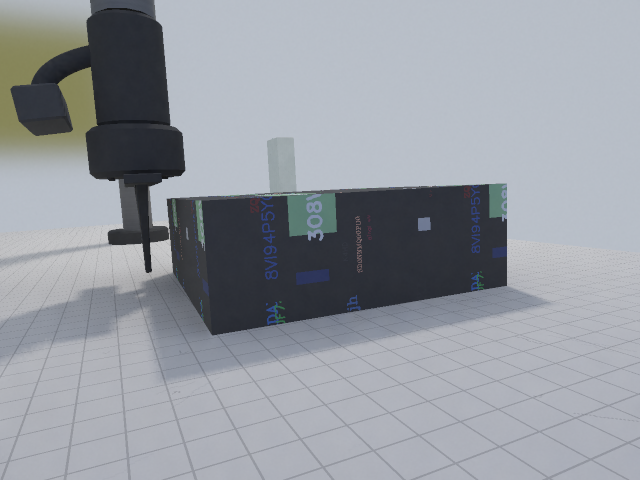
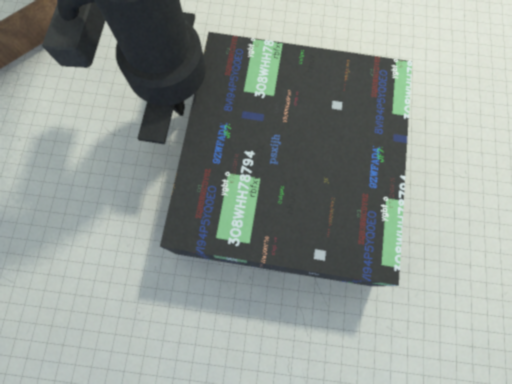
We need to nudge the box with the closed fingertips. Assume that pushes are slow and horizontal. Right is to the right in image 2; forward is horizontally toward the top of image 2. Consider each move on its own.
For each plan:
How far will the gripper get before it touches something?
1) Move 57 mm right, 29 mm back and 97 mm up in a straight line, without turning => About 40 mm
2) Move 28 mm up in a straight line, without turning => All the way
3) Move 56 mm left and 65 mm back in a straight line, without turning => All the way
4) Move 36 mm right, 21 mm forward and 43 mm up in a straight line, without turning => About 39 mm
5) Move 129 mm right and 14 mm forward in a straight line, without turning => About 21 mm
